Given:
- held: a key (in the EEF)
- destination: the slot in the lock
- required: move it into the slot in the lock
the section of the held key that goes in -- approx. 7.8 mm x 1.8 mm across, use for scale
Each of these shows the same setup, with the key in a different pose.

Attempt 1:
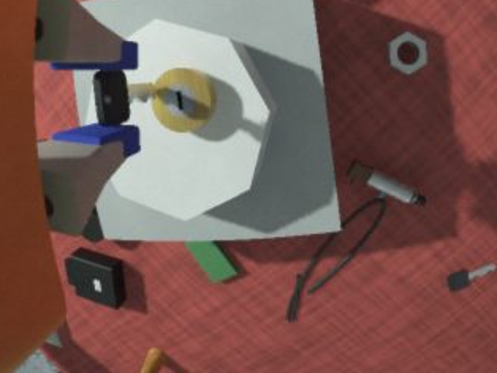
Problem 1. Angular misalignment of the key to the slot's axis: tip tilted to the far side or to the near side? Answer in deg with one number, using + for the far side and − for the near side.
0.0
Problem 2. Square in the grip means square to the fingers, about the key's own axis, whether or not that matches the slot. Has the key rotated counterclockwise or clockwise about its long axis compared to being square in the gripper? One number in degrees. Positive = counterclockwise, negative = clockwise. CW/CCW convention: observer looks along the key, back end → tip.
+6.3
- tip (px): (154, 91)
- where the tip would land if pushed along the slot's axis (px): (155, 91)

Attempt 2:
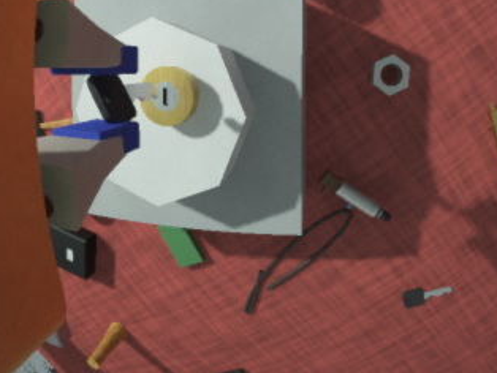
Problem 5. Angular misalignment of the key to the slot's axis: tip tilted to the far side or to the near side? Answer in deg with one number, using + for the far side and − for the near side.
-1.3
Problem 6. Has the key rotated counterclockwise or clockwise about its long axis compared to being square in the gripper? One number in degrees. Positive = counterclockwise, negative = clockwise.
+30.7
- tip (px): (155, 90)
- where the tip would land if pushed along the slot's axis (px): (166, 89)

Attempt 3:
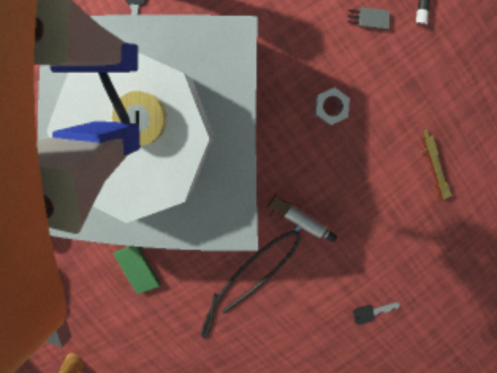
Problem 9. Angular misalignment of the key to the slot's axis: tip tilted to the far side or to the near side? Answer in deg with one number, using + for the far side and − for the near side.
+17.2
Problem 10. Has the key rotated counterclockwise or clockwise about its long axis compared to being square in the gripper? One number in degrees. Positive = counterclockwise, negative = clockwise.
+26.6
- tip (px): (119, 115)
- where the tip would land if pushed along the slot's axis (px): (137, 115)

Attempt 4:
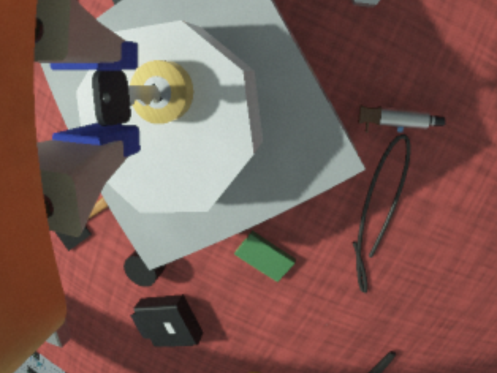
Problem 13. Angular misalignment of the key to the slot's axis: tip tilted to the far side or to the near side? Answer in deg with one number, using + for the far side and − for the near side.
-2.8
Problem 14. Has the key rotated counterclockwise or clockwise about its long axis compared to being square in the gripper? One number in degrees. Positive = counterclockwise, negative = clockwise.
+7.8
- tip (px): (158, 94)
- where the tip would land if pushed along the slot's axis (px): (159, 94)

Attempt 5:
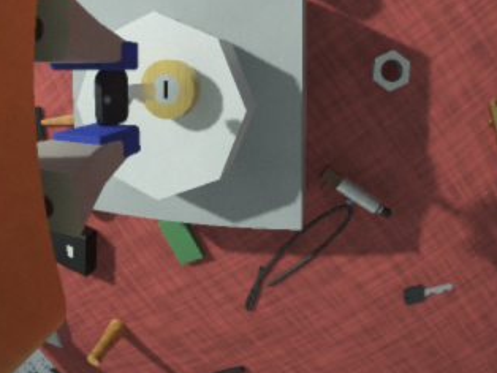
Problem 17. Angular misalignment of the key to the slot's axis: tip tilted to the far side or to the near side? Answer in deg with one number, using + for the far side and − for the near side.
0.0
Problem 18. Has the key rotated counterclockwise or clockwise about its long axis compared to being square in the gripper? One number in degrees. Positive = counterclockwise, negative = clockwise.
0.0
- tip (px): (154, 91)
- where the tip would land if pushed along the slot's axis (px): (165, 89)
